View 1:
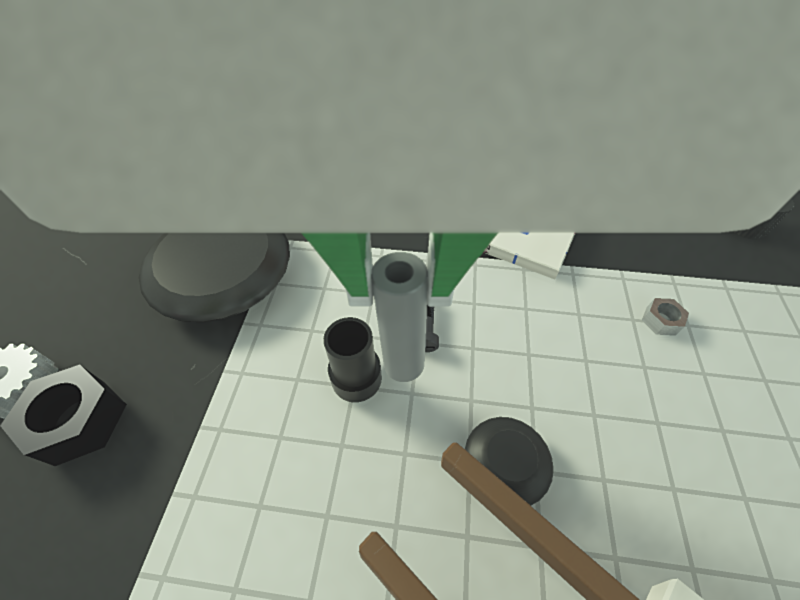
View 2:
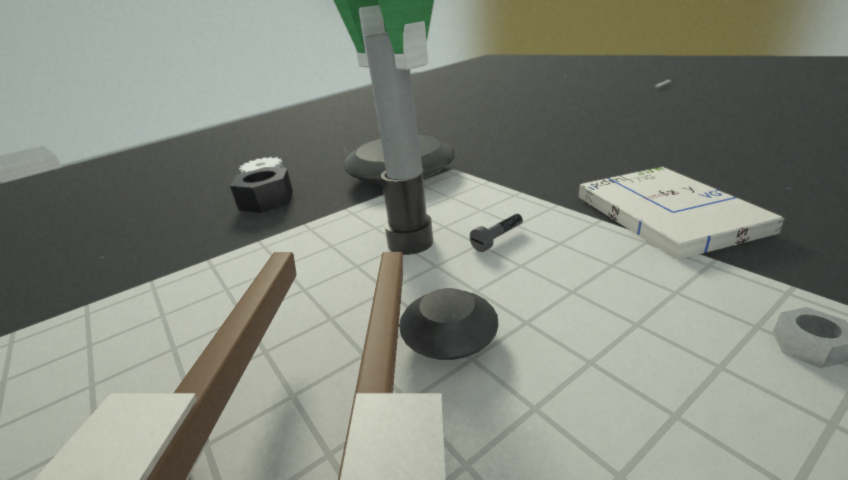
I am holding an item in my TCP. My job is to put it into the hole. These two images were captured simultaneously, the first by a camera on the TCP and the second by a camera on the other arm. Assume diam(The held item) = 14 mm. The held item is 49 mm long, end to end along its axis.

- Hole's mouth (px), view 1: (348, 337)
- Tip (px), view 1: (404, 363)
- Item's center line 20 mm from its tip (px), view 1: (402, 332)
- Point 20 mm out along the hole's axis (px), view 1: (341, 308)
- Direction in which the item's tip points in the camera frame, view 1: [0.03, 0.58, 0.81]
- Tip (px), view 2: (404, 172)
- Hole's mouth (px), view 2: (401, 173)
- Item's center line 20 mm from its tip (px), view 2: (397, 120)
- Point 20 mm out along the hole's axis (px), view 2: (396, 129)
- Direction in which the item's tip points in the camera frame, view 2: [0.12, 0.87, 0.48]
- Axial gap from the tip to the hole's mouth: 9.9 mm
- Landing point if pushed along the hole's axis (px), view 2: (407, 196)
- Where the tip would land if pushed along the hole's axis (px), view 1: (404, 375)
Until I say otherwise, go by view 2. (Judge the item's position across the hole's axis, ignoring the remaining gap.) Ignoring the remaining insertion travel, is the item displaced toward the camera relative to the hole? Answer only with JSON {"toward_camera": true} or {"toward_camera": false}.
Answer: {"toward_camera": true}
